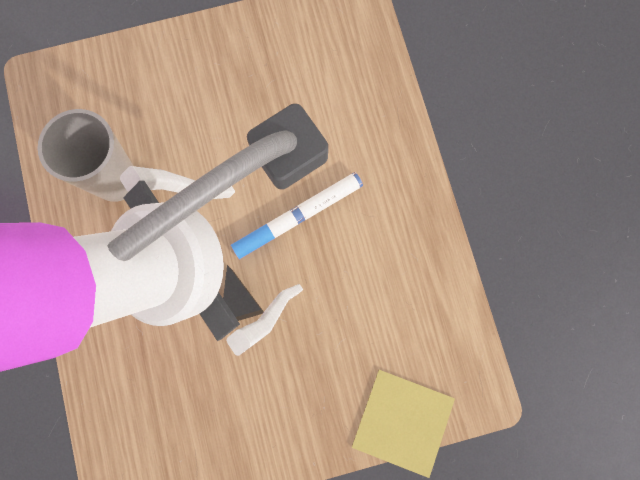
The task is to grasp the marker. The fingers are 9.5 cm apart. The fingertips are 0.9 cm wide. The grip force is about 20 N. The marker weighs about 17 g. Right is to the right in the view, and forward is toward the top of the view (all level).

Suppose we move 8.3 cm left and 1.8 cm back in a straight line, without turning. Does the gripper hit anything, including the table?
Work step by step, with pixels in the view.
Path of the gripper's tip: (263, 240) to (162, 261)
Height above the table: 8.5 cm to 8.5 cm
Nothing is in the way.
Answer: No.
